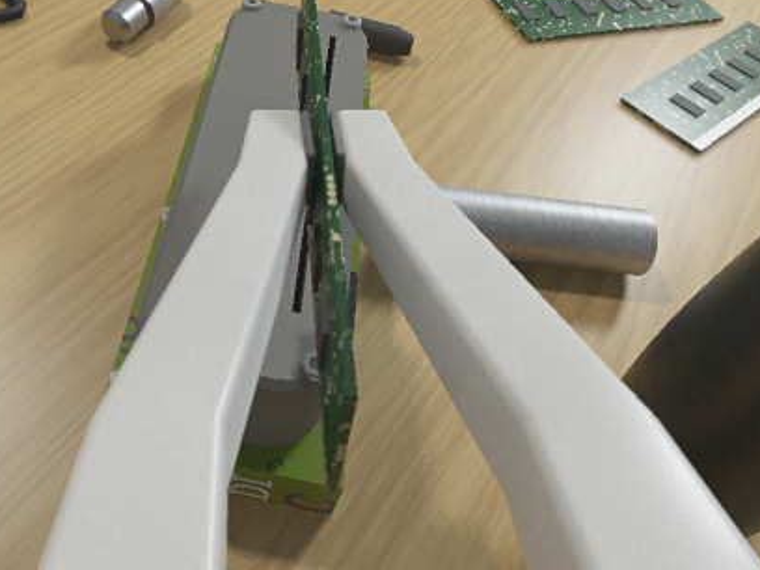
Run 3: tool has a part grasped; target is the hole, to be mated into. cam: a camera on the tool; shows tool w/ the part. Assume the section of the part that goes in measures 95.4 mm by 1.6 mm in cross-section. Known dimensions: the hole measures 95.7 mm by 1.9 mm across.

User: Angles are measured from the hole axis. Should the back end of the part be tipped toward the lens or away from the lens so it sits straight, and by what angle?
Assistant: Away from the lens, 4°
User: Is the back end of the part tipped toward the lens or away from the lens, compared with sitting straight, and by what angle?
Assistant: Toward the lens, 4°
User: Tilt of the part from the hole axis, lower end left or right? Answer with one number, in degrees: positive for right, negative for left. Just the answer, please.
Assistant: 5
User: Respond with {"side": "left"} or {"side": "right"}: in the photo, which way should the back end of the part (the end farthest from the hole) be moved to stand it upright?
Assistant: {"side": "right"}
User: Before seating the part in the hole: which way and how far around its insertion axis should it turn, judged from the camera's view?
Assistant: clockwise 9°
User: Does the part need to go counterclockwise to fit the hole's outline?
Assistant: No
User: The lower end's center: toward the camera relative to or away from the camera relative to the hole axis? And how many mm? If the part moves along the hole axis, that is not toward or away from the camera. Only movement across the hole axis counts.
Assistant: Toward, 40.6 mm
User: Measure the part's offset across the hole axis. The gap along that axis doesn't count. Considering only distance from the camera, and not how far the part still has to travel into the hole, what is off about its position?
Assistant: It is too close to the camera
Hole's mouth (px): (318, 149)
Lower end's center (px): (312, 234)
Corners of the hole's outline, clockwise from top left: (329, 40), (336, 41), (302, 304), (292, 302)
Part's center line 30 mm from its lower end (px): (323, 127)
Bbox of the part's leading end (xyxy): [296, 77, 335, 475]
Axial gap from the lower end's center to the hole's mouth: 16.2 mm
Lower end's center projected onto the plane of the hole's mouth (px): (299, 283)
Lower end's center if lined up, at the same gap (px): (329, 100)
